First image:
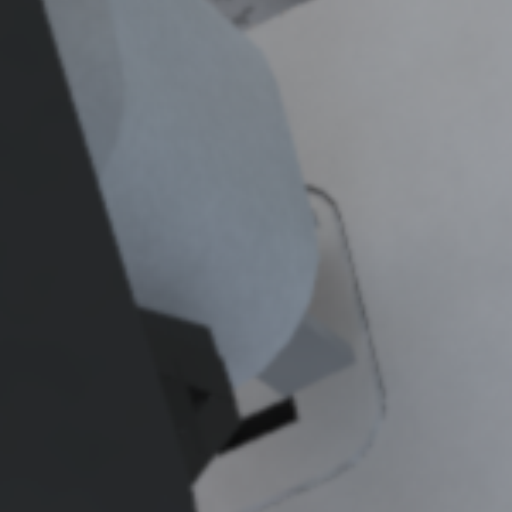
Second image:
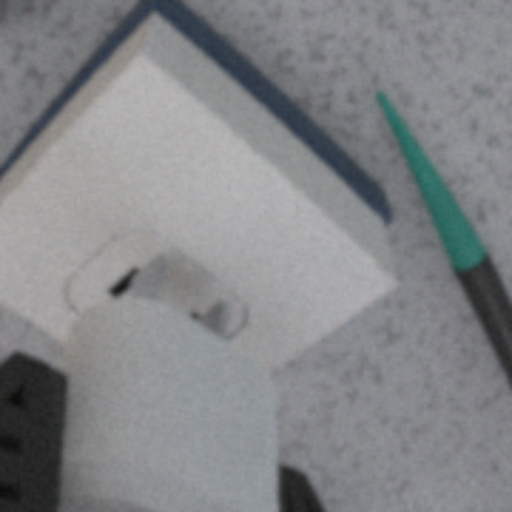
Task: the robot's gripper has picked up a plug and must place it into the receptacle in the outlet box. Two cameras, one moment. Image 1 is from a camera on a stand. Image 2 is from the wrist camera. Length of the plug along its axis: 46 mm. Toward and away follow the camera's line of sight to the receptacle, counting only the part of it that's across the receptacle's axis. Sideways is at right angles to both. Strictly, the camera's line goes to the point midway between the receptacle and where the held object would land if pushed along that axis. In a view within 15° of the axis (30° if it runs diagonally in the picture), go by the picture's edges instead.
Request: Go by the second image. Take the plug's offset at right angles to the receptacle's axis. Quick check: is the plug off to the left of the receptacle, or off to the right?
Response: It's off to the right.

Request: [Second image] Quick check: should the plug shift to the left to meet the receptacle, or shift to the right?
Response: It should shift to the left.

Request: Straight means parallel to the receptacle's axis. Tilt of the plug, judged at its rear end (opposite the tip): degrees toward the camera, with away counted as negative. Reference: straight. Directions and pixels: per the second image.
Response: -2°

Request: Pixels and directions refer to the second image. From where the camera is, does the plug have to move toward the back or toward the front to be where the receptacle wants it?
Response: back
